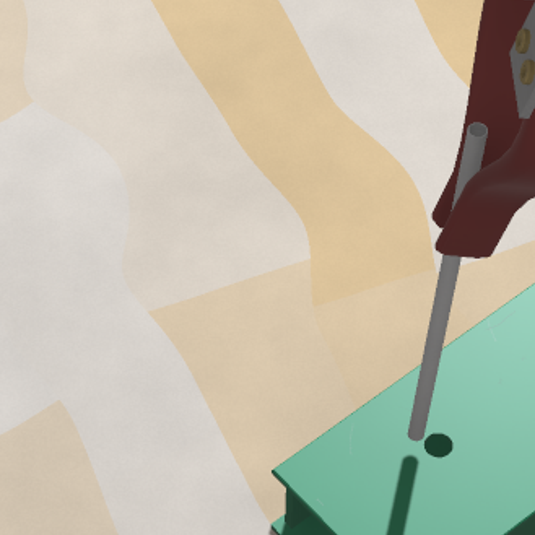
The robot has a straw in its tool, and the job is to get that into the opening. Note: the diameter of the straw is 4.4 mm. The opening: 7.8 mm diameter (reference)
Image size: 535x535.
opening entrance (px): (438, 445)
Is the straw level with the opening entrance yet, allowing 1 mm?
no
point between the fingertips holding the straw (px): (458, 239)
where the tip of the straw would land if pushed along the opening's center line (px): (414, 445)
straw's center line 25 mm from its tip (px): (427, 378)
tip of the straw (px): (415, 434)
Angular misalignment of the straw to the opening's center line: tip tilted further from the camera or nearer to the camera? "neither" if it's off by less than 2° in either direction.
nearer
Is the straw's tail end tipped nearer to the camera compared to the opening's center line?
no
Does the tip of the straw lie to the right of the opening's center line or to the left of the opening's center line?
left
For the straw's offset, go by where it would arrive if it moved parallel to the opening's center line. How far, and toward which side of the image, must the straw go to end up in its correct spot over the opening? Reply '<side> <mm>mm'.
right 6mm
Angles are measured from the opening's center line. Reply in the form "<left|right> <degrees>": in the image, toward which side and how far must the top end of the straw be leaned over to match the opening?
left 2
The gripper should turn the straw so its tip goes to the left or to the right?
So the tip goes to the right.
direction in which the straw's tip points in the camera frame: [0.02, 0.53, 0.85]
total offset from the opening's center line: 0.007 m
